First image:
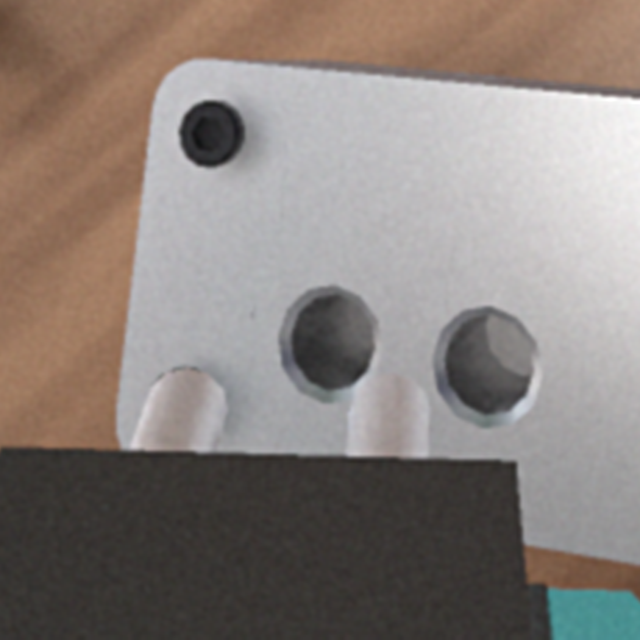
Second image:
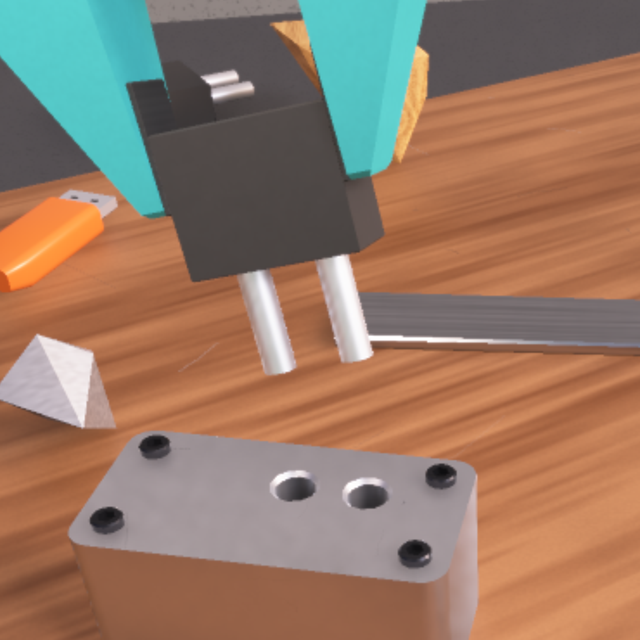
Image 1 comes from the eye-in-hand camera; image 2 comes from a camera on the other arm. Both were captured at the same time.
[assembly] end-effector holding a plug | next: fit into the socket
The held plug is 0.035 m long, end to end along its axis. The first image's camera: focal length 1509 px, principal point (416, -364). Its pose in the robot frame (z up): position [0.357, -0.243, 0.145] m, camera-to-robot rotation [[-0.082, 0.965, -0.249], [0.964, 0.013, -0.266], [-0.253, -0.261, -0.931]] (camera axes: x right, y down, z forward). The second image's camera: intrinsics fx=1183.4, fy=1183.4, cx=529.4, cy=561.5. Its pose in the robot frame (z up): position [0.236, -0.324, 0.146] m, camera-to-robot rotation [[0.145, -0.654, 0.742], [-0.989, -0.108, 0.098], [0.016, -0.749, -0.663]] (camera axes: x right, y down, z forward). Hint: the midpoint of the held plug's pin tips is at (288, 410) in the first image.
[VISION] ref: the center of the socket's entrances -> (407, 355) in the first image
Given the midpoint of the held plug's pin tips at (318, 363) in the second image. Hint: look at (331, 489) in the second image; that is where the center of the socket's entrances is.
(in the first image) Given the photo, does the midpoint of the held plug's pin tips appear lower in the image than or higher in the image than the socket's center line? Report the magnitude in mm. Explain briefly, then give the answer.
Leading end at (288, 410), socket at (407, 355)
Gap along the axis ≈ 24.2 mm
Pushed straight in, it lands at (397, 339)
Its miss has a component of 15.2 px toward the top of the picture
Scale that way ≈ 14.8 px/mm
Offset = 15.2 / 14.8 = 1.0 mm
Answer: 1.0 mm higher

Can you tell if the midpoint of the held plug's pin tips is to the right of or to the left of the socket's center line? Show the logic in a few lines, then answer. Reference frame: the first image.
Leading end at (288, 410), socket at (407, 355)
Gap along the axis ≈ 24.2 mm
Pushed straight in, it lands at (397, 339)
Its miss has a component of 9.6 px to the left
Scale that way ≈ 13.12 px/mm
Offset = 9.6 / 13.12 = 0.7 mm
Answer: Left

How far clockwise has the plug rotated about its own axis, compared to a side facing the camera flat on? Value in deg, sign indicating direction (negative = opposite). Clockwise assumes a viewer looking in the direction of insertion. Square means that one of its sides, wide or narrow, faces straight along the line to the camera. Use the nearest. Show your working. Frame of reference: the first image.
Across its leading end, its midline runs from (149, 406) to (428, 414)
Square to the camera, that would run from (151, 384) to (426, 437)
So it's rolled about 10° anticlockwise
Answer: -10

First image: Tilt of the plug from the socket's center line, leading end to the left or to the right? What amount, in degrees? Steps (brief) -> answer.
Leading end at (288, 410)
10 mm back along its center line: (269, 514)
If it were straight, that would be at (225, 451)
The difference has a component of 40.6 px to the right
At about 17.96 px/mm, that's 40.6 / 17.96 = 2.3 mm
Its back end leans asin(2.3 / 10) = 13° that way, so its leading end points to the left
Answer: 13° left

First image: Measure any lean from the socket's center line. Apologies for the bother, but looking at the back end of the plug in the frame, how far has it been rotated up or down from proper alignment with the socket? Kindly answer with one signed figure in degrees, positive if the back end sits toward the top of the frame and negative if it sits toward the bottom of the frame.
-17°

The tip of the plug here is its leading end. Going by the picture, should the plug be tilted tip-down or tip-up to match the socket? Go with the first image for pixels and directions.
tip-down
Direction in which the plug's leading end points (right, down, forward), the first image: [0.02, -0.03, 1.00]
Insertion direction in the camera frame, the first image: [0.25, 0.26, 0.93]
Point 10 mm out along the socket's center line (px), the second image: (324, 438)
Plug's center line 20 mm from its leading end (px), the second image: (281, 226)
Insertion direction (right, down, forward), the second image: [-0.02, 0.75, 0.66]
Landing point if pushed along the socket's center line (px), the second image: (334, 493)
